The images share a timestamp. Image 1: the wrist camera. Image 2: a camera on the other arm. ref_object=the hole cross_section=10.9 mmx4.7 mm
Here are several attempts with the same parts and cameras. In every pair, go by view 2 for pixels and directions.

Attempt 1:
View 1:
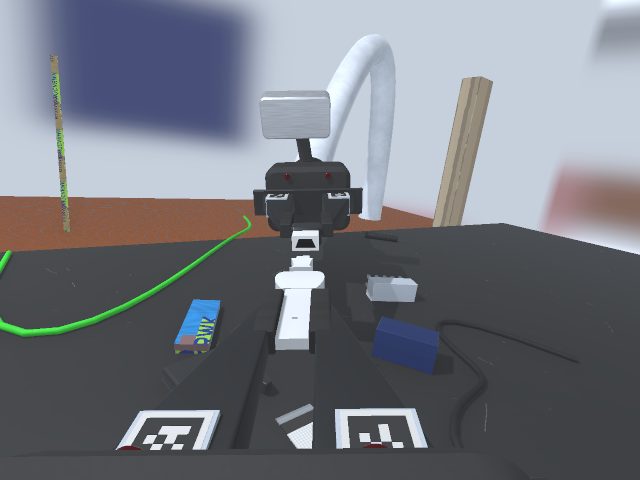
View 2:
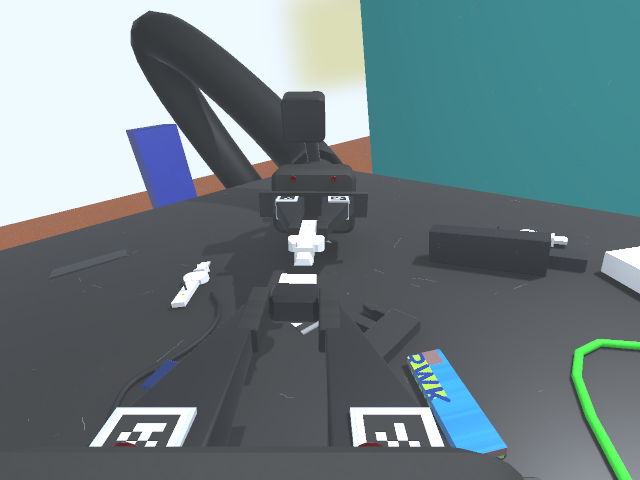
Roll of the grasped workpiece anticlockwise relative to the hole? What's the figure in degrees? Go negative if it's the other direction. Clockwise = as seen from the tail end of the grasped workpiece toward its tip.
0
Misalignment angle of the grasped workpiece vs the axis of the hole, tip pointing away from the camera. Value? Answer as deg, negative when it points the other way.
0
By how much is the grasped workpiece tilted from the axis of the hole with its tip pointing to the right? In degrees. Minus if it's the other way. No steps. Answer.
0
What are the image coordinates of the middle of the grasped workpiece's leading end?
[302, 262]
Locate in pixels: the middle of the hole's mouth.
[298, 283]
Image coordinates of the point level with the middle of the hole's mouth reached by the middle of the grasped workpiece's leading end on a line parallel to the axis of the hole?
[298, 283]
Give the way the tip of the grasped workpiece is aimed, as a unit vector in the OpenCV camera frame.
[-0.02, 0.33, -0.94]
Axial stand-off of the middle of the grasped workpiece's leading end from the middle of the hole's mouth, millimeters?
23.3 mm

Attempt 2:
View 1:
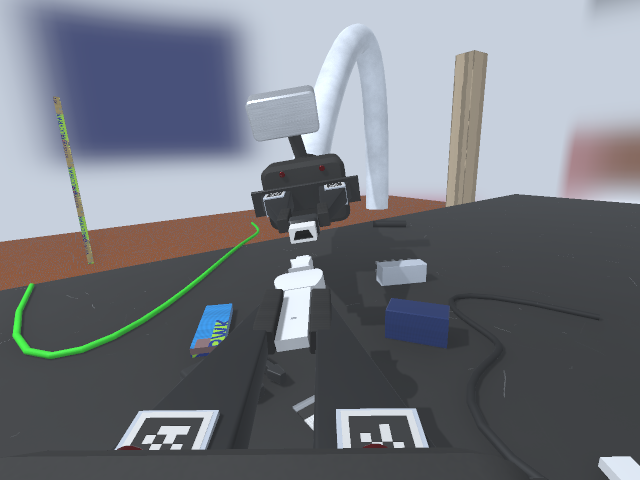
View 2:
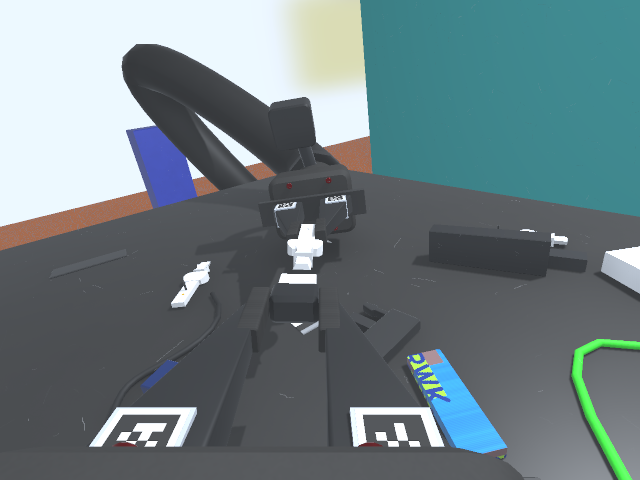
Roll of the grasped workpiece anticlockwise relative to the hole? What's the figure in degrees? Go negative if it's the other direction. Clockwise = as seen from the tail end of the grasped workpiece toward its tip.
1
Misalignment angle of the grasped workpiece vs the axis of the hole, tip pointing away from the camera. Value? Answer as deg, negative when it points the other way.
0
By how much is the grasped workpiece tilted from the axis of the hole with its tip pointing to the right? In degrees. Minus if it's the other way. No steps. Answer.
0
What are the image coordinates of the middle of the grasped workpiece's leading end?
[301, 266]
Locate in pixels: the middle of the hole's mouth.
[298, 283]
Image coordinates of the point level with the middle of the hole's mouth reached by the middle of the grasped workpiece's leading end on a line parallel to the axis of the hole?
[296, 291]
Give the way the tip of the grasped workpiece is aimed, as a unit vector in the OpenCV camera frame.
[-0.02, 0.33, -0.94]
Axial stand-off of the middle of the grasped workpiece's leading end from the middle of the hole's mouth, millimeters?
27.3 mm
